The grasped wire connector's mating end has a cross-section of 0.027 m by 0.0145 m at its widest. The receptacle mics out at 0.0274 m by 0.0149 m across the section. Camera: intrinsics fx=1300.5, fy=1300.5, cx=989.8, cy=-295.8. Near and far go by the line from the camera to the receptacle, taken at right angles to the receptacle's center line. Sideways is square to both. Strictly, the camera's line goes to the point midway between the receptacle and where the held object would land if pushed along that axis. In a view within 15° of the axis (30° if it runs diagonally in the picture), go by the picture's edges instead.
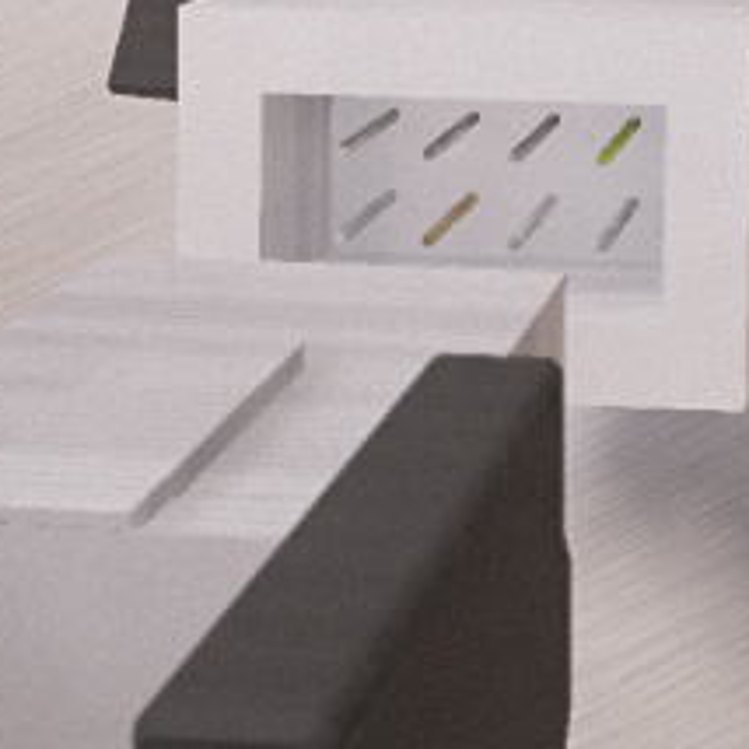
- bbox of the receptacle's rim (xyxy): [258, 92, 666, 325]
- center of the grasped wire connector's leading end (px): (339, 381)
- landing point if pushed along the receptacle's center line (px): (428, 287)
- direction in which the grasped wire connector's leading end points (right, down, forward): [0.03, -0.06, 1.00]
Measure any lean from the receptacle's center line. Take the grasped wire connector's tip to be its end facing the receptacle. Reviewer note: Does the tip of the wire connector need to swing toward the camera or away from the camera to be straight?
The tip needs to swing 2° away from the camera.
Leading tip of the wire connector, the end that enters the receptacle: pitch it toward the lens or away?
Away
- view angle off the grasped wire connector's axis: 40°
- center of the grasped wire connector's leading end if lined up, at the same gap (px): (377, 291)
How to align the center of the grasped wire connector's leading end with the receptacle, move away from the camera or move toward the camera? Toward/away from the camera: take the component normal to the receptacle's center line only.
toward
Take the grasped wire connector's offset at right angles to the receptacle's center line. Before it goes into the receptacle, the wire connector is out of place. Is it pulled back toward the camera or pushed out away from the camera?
Pushed out
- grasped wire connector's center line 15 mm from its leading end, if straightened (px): (172, 557)
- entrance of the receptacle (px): (461, 208)
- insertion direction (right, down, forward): [0.02, -0.03, 1.00]
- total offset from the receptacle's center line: 5.9 mm
